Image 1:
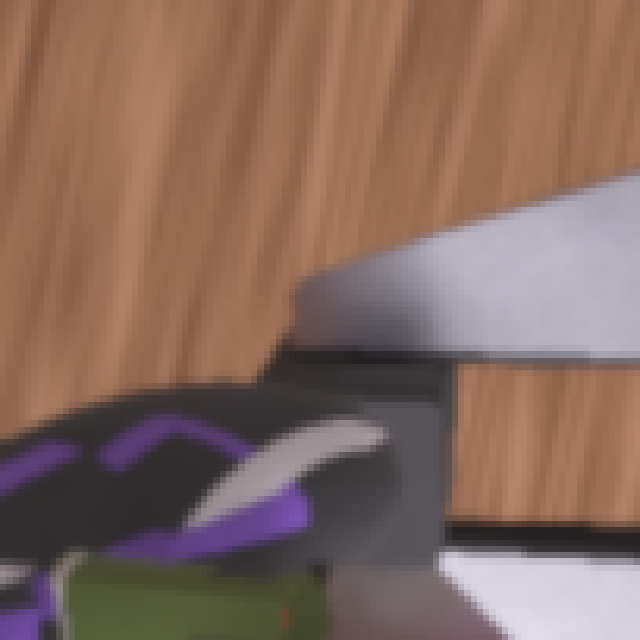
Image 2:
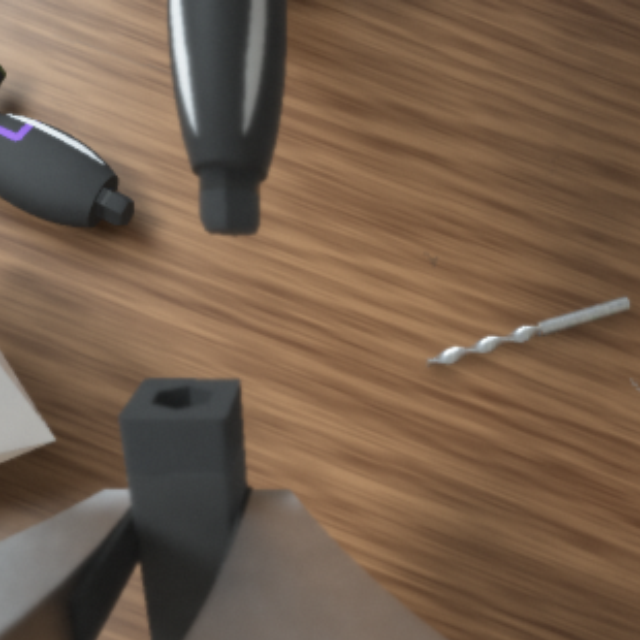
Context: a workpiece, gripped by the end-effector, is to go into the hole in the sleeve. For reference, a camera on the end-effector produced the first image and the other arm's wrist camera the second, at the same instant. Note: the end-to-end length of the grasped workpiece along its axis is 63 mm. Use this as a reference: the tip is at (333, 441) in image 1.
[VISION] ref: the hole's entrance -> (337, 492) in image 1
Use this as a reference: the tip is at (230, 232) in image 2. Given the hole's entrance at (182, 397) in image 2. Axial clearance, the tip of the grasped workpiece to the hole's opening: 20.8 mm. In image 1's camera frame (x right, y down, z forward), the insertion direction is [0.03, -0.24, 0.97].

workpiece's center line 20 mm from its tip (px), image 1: (194, 505)
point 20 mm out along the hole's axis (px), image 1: (311, 561)
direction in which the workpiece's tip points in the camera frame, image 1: [0.33, -0.21, 0.92]
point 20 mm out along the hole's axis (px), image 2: (166, 237)
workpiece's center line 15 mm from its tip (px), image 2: (229, 92)
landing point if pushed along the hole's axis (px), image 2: (241, 401)
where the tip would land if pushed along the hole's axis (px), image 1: (358, 383)
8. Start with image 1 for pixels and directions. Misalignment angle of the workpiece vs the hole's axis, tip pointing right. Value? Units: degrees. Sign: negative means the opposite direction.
17
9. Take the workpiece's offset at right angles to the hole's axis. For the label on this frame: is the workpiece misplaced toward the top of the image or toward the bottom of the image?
Top
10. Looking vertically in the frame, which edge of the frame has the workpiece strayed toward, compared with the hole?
The top edge
